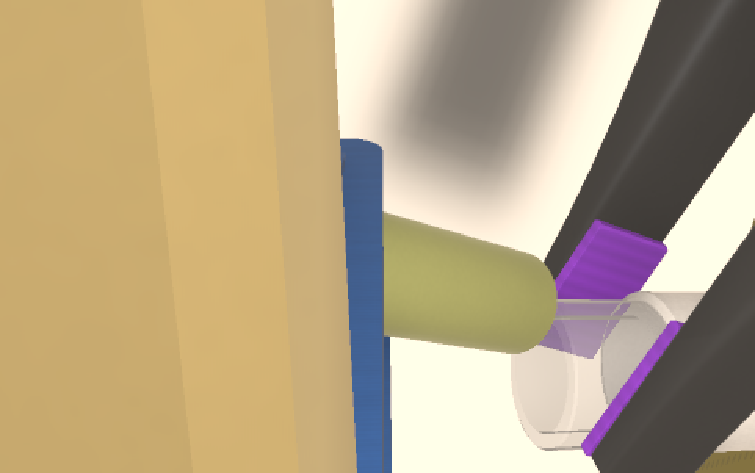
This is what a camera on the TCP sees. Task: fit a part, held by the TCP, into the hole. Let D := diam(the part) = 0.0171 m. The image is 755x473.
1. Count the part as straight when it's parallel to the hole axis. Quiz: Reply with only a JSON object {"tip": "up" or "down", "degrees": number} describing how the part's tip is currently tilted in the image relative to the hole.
{"tip": "down", "degrees": 6}
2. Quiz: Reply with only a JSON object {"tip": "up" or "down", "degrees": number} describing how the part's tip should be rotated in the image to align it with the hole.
{"tip": "up", "degrees": 6}
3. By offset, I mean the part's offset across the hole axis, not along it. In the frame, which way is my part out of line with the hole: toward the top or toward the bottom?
top
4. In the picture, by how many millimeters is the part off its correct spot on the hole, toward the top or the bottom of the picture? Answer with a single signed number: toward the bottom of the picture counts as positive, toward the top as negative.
-11.9 mm
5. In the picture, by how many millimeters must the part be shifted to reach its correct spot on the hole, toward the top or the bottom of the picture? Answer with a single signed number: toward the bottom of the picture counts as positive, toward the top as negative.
+11.9 mm
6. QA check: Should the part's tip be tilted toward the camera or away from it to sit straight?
The tip should be tilted 30° toward the camera.
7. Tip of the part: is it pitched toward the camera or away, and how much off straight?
Away, 30°
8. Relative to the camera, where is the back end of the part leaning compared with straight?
Toward the camera
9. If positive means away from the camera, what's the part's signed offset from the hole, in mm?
-4.7 mm
